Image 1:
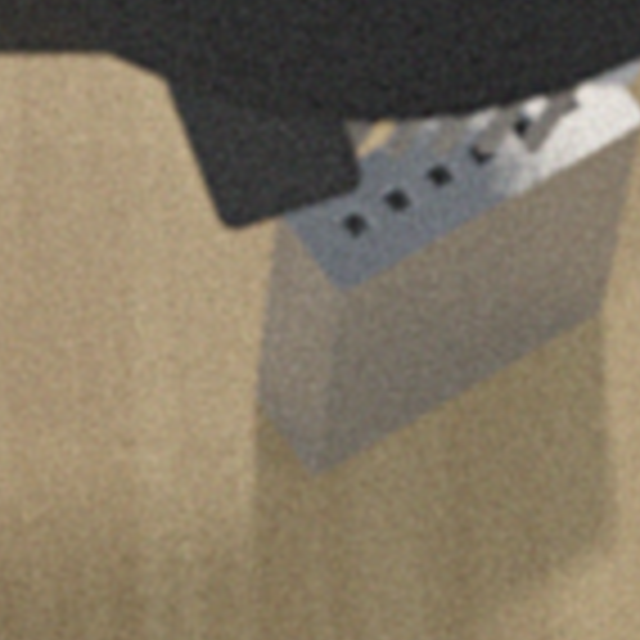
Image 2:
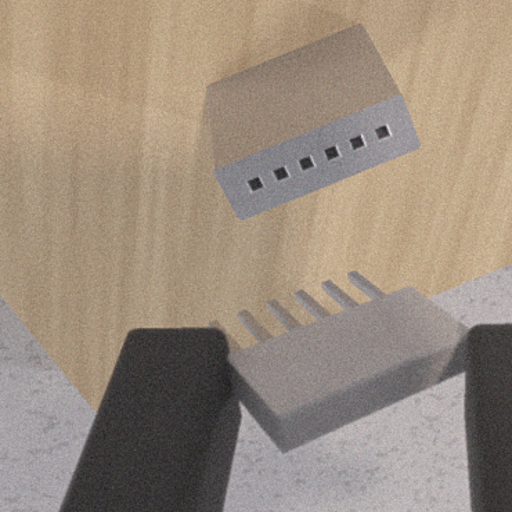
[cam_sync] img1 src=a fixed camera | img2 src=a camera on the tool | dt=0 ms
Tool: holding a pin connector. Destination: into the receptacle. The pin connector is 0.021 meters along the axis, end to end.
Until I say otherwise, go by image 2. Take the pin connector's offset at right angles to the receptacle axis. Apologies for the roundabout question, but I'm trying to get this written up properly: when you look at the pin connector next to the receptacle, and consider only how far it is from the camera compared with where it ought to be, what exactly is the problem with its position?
It's too far from the camera
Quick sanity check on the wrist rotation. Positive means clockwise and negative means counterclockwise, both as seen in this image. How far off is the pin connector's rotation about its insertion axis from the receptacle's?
17°
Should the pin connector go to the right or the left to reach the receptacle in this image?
The right
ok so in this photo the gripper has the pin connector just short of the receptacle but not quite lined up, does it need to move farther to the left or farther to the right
farther to the right
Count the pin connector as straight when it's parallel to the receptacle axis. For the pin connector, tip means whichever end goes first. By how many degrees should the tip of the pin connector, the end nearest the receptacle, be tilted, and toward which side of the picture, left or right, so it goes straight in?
21° to the right
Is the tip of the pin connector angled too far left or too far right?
Too far left
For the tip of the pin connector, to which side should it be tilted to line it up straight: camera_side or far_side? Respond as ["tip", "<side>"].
["tip", "camera_side"]
